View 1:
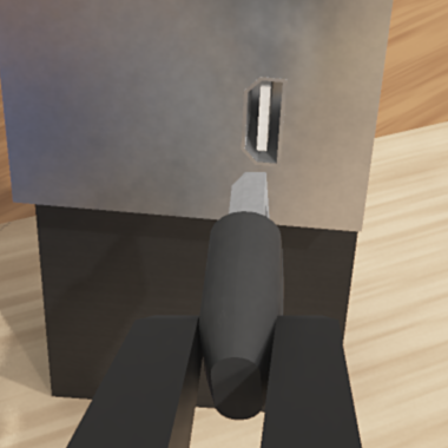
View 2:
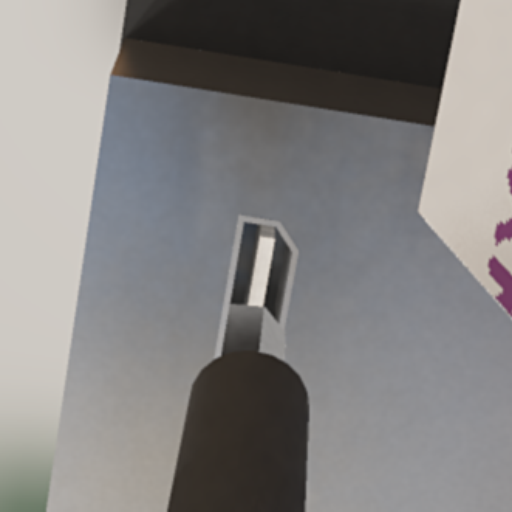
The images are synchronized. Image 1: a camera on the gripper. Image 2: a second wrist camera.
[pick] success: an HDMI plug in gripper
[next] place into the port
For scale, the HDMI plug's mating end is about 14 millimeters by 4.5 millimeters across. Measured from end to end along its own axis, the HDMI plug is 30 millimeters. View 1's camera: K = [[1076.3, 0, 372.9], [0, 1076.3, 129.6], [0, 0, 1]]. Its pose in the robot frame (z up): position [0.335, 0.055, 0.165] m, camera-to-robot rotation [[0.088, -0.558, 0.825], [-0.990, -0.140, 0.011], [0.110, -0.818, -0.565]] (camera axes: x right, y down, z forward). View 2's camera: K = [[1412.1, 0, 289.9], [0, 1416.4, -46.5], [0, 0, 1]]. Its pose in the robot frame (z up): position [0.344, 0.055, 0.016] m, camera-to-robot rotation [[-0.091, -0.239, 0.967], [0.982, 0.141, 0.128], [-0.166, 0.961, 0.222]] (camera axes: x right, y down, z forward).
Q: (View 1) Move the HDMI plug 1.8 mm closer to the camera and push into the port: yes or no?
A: No. Swing the HDMI plug's rear end 2.2° left, pivoting on its tip. Twist it 6.3° clockwise, as seen from its rear end. Then make that move, and push it straight in.
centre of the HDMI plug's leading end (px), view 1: (252, 213)
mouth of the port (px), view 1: (263, 122)
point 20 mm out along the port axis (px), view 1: (250, 209)
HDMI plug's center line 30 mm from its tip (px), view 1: (237, 388)
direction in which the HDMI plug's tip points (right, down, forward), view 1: [-0.04, -0.57, 0.82]
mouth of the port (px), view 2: (257, 297)
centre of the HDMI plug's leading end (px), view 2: (254, 386)
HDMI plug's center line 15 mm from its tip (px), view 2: (241, 499)
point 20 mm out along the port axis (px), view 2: (252, 415)
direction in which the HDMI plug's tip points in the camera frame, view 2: [0.03, -0.22, 0.98]
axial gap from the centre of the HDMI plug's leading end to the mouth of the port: 18.7 mm
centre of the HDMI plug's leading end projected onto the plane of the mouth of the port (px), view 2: (258, 279)
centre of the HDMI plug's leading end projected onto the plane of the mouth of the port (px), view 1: (263, 132)
